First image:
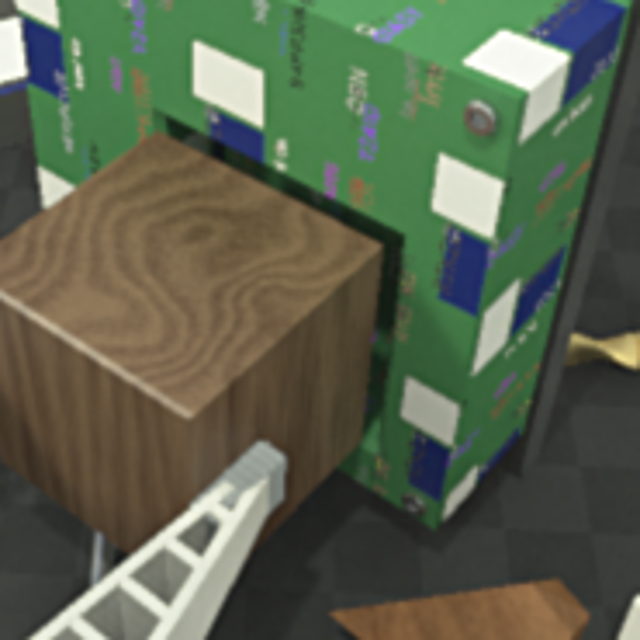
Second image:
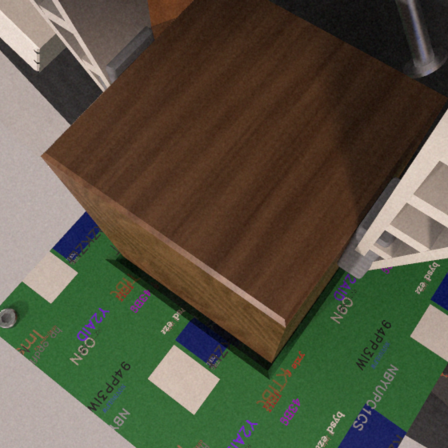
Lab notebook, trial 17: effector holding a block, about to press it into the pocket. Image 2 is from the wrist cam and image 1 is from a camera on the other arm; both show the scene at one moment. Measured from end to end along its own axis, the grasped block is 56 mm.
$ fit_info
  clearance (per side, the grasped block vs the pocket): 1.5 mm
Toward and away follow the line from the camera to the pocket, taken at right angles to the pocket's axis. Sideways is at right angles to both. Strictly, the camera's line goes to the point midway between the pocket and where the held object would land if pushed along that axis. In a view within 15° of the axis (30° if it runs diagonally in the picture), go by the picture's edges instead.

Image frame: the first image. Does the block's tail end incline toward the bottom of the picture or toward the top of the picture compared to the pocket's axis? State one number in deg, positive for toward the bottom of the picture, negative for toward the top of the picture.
0
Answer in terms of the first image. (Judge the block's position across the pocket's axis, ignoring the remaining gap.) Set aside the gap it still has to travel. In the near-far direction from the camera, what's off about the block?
It's too far from the camera.
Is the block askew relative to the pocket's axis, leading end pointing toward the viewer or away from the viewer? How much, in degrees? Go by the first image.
0 degrees
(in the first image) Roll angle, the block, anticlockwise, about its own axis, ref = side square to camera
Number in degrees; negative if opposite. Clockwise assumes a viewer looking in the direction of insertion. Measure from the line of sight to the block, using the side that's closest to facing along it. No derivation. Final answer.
33
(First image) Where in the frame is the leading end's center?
[263, 287]
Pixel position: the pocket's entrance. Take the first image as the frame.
[269, 287]
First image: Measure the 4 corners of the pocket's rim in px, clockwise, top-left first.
[159, 118], [399, 240], [372, 447], [169, 323]
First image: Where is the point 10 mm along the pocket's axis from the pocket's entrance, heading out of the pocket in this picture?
[238, 312]
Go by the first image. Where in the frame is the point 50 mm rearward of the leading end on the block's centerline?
[102, 426]
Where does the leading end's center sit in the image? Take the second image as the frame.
[249, 238]
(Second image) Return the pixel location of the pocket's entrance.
[245, 237]
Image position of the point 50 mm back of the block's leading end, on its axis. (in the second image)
[248, 141]
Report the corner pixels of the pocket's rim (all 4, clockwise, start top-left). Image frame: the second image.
[226, 126], [374, 218], [268, 370], [113, 257]
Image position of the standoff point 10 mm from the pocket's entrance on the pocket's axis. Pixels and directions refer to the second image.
[245, 224]
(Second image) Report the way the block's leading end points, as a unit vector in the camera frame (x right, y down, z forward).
[0.01, 0.28, 0.96]
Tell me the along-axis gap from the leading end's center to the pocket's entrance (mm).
0.3 mm
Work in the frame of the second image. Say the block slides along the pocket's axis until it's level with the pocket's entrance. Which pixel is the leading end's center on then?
[249, 238]
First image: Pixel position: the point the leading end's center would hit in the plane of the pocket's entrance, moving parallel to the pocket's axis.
[264, 286]
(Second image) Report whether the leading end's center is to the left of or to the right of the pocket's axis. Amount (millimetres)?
Right, 1.3 mm
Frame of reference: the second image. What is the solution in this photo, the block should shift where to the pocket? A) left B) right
A
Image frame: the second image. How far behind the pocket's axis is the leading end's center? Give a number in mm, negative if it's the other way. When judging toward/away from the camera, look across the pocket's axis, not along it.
-0.2
